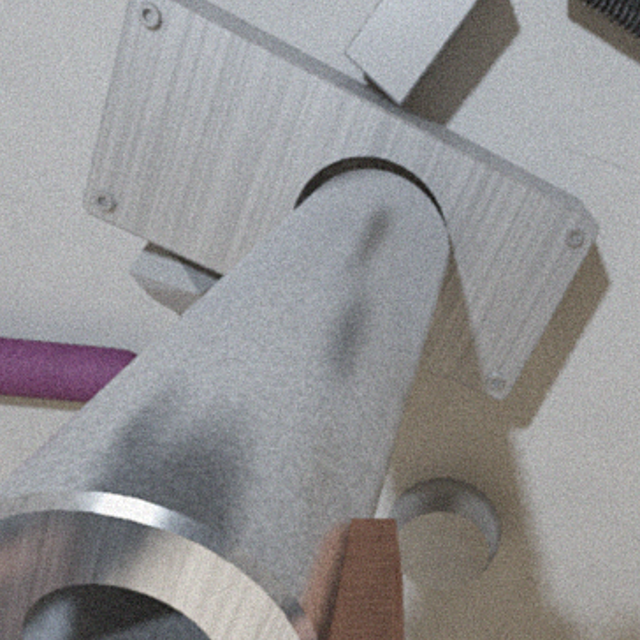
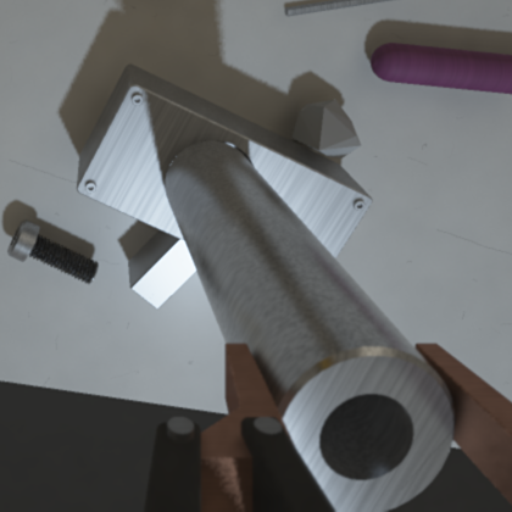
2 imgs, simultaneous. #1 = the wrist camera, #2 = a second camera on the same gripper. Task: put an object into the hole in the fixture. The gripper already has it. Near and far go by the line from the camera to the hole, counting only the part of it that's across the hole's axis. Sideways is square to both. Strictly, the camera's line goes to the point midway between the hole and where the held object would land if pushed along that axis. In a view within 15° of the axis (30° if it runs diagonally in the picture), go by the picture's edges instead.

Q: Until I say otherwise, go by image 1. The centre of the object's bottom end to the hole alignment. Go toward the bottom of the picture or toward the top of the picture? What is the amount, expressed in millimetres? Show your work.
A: Tip at (373, 248), hole at (369, 240)
Gap along the axis ≈ 3.1 mm
Pushed straight in, it lands at (375, 246)
Its miss has a component of 6.0 px toward the bottom of the picture
Scale that way ≈ 3.97 px/mm
Offset = 6.0 / 3.97 = 1.5 mm
Answer: Up, 1.5 mm
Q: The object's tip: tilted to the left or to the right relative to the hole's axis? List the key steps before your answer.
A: Tip at (373, 248)
50 mm back along its center line: (327, 325)
If it were straight, that would be at (339, 307)
The difference has a component of 13.6 px to the left
At about 5.14 px/mm, that's 13.6 / 5.14 = 2.6 mm
Its back end leans asin(2.6 / 50) = 3° that way, so its tip points to the right
Answer: Right
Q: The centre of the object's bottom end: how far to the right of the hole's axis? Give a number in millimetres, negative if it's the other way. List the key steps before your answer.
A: Tip at (373, 248), hole at (369, 240)
Gap along the axis ≈ 3.1 mm
Pushed straight in, it lands at (375, 246)
Its miss has a component of 5.4 px to the right
Scale that way ≈ 3.89 px/mm
Offset = 5.4 / 3.89 = 1.4 mm
Answer: +1.4
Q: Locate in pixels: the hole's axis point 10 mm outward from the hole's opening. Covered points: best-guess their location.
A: (363, 248)
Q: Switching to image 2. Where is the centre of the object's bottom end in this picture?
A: (209, 183)
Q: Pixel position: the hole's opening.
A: (210, 183)
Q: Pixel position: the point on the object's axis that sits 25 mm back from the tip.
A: (224, 208)
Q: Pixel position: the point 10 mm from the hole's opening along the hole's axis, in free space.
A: (215, 194)
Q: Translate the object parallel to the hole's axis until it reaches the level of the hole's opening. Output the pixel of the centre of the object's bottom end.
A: (207, 180)
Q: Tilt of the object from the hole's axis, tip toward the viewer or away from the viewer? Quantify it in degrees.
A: Away, 3°
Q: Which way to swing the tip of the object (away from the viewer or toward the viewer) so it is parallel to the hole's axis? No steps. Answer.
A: Toward
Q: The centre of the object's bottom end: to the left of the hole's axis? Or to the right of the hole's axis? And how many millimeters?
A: Left, 0.7 mm
